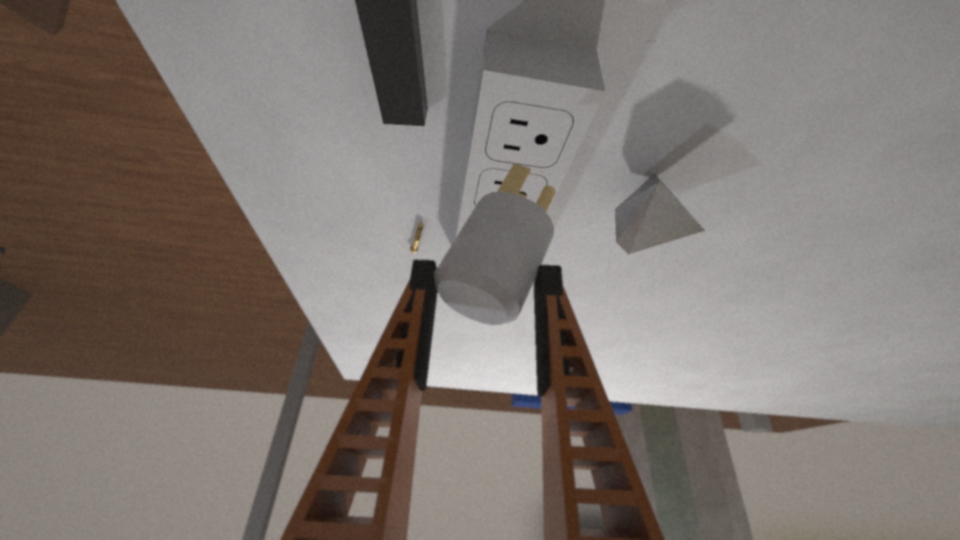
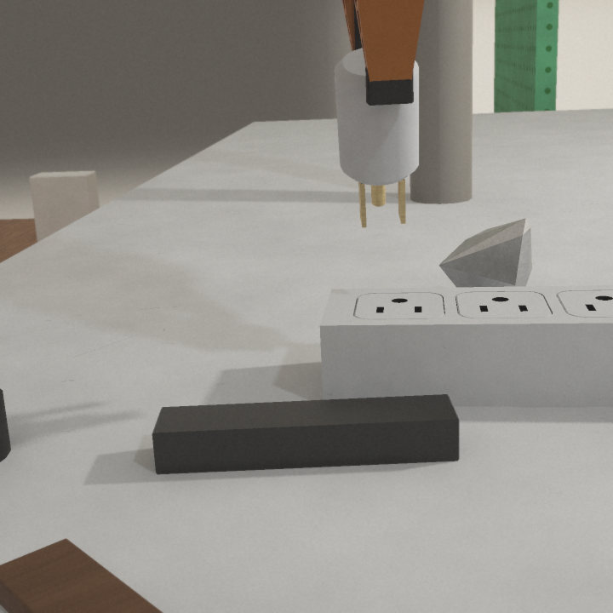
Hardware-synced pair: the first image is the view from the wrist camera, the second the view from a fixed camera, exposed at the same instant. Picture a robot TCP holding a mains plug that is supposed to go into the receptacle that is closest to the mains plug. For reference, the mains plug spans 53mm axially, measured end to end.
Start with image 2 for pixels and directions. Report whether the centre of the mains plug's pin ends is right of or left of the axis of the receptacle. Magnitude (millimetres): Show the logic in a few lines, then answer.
Leading end at (380, 213), receptacle at (399, 305)
Gap along the axis ≈ 31.9 mm
Pushed straight in, it lands at (382, 305)
Its miss has a component of 16.4 px left
Scale that way ≈ 2.95 px/mm
Offset = 16.4 / 2.95 = 5.6 mm
Answer: 5.6 mm left
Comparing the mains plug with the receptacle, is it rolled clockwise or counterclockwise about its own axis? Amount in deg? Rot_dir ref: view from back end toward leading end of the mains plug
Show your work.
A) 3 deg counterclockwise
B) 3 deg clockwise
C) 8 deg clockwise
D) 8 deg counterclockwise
Across its leading end, its midline runs from (359, 215) to (402, 210)
Matched to the receptacle, that would run from (359, 213) to (402, 212)
So it's rolled about 8° counterclockwise
Answer: D
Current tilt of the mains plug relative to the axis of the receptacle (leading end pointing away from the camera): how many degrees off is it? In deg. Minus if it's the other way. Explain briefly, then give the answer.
If it were straight, the mains plug would be seen about 80° from end-on
It's seen about 58° from end-on
Its back end leans 80 - 58 = 22° closer to the camera, so its leading end points farther from the camera
Answer: 22
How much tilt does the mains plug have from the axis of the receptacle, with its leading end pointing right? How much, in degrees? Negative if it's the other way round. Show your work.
Leading end at (380, 213)
30 mm back along its center line: (378, 131)
If it were straight, that would be at (378, 121)
The difference has a component of 0.5 px left
At about 3.16 px/mm, that's 0.5 / 3.16 = 0.2 mm
Its back end leans asin(0.2 / 30) = 0° that way
Answer: 0
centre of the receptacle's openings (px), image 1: (527, 137)
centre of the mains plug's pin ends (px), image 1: (534, 184)
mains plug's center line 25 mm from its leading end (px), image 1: (508, 234)
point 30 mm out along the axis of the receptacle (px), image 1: (529, 191)
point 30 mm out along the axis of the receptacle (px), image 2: (397, 218)
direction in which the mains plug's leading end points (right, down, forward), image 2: [0.08, 0.79, 0.61]
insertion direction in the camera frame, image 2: [0.05, 0.96, 0.28]
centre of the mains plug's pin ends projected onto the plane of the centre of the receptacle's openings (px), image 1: (531, 126)
